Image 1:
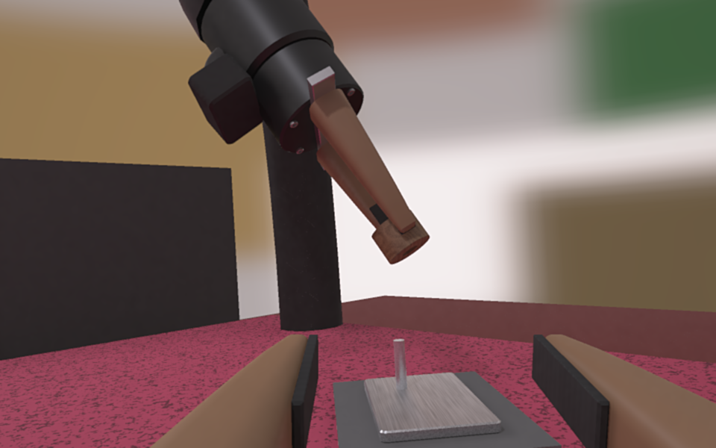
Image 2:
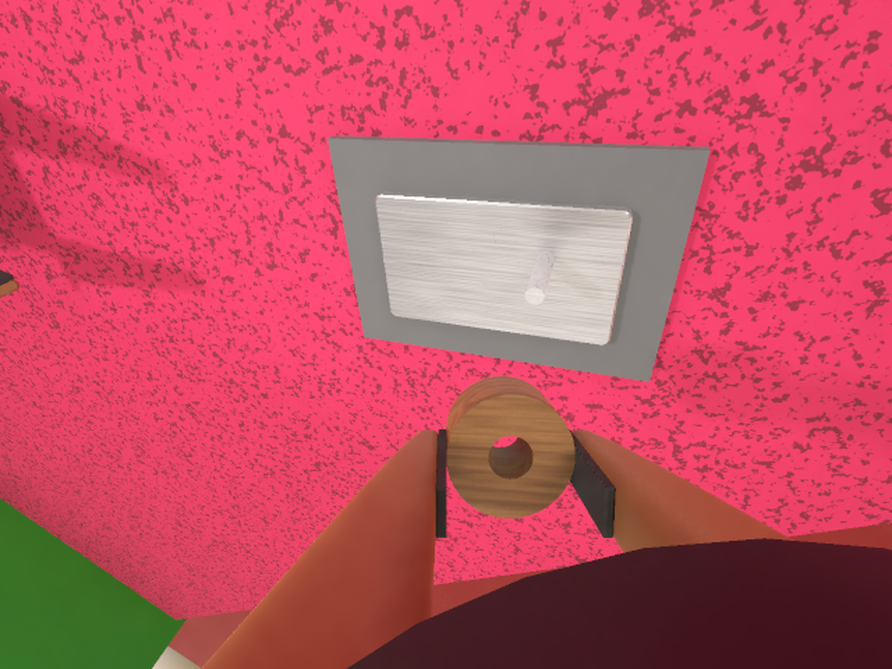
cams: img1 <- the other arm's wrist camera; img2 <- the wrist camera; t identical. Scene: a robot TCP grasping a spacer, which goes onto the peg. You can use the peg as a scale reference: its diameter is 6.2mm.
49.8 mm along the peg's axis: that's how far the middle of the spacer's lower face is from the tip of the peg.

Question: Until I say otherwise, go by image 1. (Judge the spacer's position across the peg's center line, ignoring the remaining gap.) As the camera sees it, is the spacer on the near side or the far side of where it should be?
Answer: the far side
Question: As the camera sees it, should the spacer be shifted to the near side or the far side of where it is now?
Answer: the near side
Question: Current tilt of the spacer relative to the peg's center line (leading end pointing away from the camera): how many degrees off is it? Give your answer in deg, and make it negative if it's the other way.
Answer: -15
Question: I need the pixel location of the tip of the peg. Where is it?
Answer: [398, 340]
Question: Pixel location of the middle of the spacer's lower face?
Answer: [410, 250]
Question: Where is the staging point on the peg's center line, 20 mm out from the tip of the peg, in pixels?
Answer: [396, 304]
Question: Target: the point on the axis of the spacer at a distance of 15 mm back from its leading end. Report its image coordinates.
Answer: [395, 229]
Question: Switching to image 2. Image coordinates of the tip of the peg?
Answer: [534, 296]
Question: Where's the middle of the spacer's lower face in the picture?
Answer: [500, 429]
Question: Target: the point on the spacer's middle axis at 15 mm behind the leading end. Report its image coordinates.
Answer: [508, 450]
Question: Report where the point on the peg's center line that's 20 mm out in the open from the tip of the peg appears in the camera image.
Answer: [523, 331]
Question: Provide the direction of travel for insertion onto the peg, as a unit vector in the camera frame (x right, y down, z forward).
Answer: [0.30, -0.57, 0.76]
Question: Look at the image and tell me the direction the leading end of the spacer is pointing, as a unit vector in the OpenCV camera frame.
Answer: [0.00, -0.13, 0.99]
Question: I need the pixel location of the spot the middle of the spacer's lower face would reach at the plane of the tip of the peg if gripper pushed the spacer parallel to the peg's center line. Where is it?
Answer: [533, 321]
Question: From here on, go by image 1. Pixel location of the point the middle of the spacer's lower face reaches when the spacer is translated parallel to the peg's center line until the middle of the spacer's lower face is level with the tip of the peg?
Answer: [415, 338]
